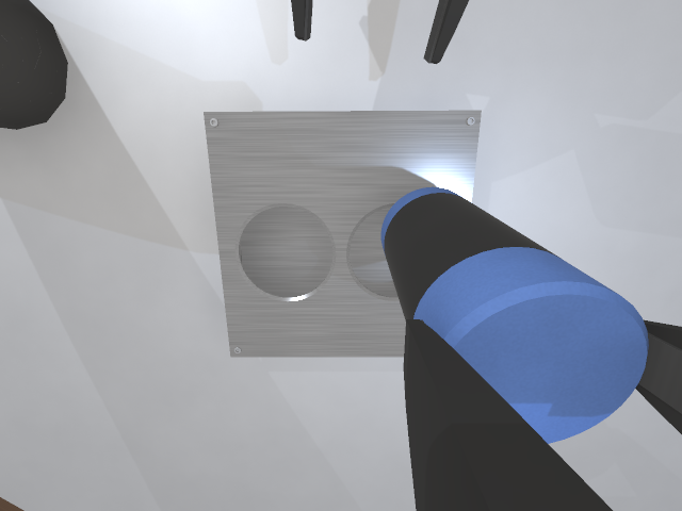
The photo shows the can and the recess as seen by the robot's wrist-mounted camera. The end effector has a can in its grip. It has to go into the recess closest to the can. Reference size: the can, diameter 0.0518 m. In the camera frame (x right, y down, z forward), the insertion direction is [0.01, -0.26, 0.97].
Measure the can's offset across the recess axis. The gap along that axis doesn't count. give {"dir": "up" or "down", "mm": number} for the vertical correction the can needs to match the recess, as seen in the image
{"dir": "down", "mm": 15.1}

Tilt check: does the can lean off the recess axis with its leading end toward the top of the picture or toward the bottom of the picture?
Up

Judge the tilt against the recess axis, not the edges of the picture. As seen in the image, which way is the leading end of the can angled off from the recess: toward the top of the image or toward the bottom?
top

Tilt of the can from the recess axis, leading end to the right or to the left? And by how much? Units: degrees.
0°

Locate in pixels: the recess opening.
(397, 254)

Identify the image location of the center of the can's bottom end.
(426, 232)

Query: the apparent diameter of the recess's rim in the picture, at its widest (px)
96

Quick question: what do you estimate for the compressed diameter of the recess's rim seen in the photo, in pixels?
90

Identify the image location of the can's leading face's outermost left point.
(384, 232)

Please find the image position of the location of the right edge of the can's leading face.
(468, 232)

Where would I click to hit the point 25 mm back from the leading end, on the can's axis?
(439, 249)

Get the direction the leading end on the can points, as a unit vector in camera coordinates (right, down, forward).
[0.01, -0.40, 0.92]

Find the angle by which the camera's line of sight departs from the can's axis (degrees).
24

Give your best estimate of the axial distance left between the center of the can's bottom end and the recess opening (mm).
8.6

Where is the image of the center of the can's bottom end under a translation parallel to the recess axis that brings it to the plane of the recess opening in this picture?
(422, 229)
